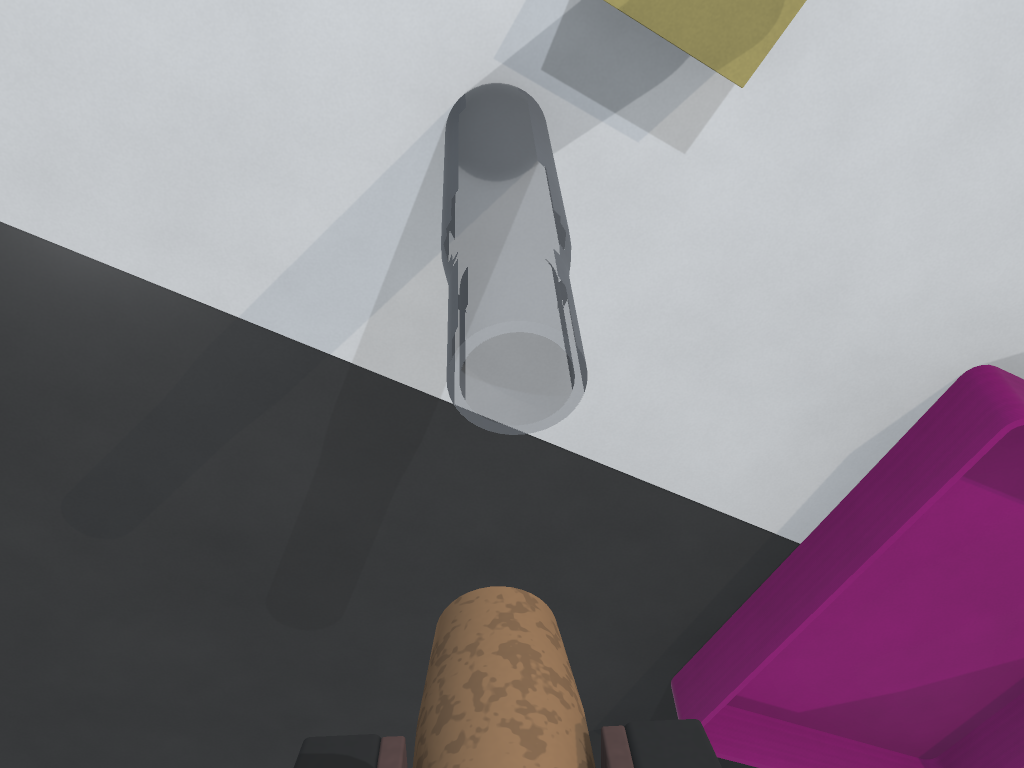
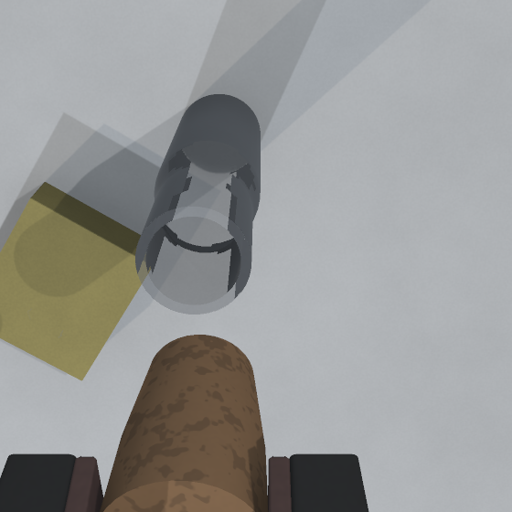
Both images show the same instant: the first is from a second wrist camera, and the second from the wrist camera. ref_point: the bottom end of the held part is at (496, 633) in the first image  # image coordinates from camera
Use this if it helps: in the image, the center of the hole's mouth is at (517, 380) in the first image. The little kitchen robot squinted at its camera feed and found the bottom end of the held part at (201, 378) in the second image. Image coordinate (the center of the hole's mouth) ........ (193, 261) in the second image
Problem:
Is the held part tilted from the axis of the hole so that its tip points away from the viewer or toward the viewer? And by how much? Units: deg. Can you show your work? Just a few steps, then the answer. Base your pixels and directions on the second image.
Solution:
Tip at (201, 378)
20 mm back along its center line: (187, 494)
If it were straight, that would be at (188, 473)
The difference has a component of 22.8 px away from the viewer
At about 7.84 px/mm, that's 22.8 / 7.84 = 2.9 mm
Its tail end leans asin(2.9 / 20) = 8° that way, so its tip points toward the viewer
Answer: toward, 8°
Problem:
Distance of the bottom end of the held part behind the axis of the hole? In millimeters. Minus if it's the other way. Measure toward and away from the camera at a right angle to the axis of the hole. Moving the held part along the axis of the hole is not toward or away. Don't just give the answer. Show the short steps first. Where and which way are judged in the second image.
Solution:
The second image: tip at (201, 378), hole at (193, 261)
The first image: tip at (496, 633), hole at (517, 380)
Let g be the gap along the axis, d the offset away from the second image's camera, and s the offset to the right in the second image
s ≈ 4.2 mm
In the second image it looks 14.7 mm out along the axis: 0.39 g + 0.92 d - 0.03 s = 14.7
In the first image it looks 28.3 mm out along the axis: 0.59 g - 0.78 d - 0.18 s = 28.3
Solving: g = 45.2 mm, d = -3.1 mm
Answer: -3.1
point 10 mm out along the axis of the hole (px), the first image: (520, 421)
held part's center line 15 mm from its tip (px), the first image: (502, 742)
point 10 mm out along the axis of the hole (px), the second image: (188, 283)
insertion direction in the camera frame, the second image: [0.00, -0.29, 0.96]
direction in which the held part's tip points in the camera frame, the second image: [0.01, -0.43, 0.90]
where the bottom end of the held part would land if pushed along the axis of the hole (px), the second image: (218, 251)
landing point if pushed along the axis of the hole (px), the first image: (487, 392)
